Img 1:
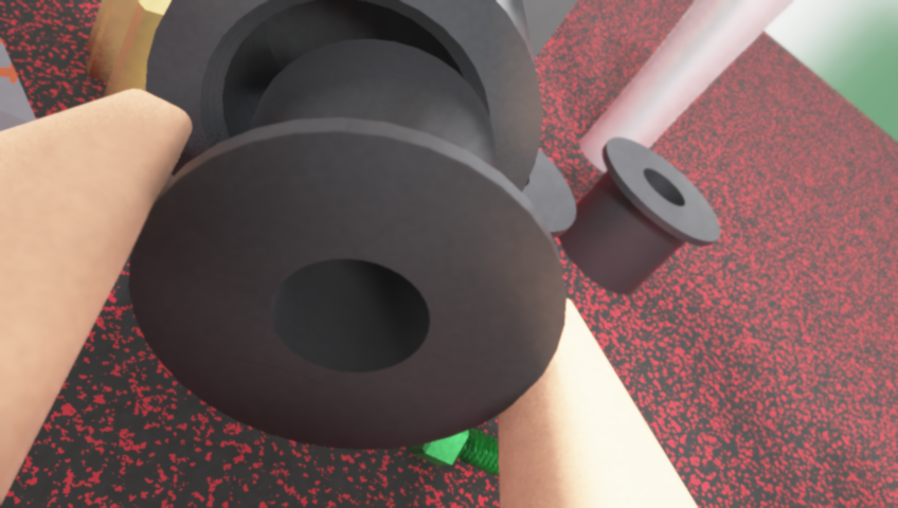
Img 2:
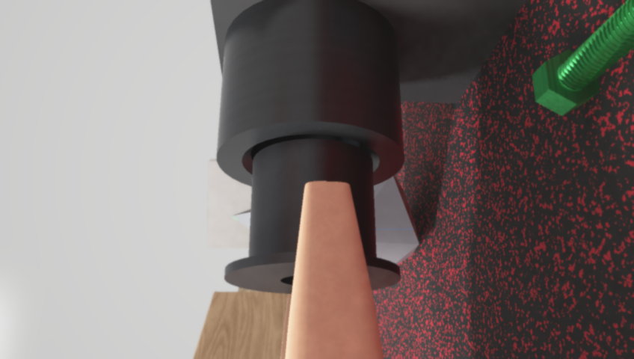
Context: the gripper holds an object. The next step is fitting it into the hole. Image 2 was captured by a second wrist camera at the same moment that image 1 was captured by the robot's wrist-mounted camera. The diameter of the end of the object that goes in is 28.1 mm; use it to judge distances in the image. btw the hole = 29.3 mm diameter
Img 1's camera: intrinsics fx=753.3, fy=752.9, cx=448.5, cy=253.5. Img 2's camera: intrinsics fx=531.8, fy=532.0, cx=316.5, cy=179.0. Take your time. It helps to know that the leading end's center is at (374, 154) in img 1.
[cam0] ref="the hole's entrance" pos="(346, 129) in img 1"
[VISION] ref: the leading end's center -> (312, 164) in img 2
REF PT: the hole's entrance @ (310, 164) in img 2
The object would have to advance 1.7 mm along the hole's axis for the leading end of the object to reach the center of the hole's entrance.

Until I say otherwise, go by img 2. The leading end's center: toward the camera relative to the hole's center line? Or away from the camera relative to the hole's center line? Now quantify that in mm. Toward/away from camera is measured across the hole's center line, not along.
4 mm toward
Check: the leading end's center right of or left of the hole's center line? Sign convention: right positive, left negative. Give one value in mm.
1
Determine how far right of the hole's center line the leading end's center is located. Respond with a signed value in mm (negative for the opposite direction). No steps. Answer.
1
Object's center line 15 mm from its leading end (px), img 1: (363, 233)
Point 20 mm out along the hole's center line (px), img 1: (324, 235)
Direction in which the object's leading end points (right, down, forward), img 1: [0.00, -0.64, 0.77]
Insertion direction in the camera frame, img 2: [0.00, -0.93, 0.36]
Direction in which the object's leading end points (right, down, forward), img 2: [0.00, -0.93, 0.36]
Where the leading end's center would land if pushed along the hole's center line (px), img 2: (312, 157)
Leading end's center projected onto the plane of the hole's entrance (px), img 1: (375, 146)
